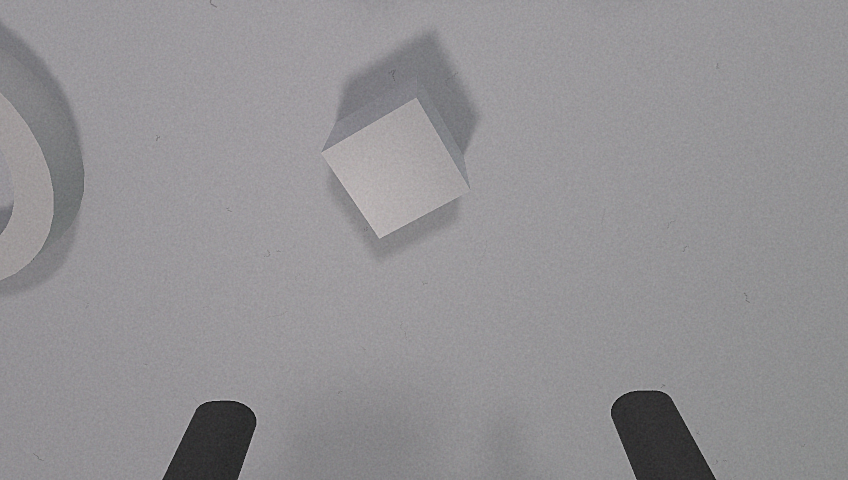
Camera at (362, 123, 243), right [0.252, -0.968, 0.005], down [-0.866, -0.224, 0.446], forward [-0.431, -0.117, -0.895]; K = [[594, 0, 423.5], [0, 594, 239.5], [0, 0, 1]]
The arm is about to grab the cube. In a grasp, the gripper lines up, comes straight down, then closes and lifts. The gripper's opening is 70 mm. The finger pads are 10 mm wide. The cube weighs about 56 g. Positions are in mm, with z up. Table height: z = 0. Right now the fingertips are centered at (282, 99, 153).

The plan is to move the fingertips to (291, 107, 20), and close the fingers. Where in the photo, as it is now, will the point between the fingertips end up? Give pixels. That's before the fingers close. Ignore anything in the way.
(413, 149)

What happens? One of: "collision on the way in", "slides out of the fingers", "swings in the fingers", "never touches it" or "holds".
holds
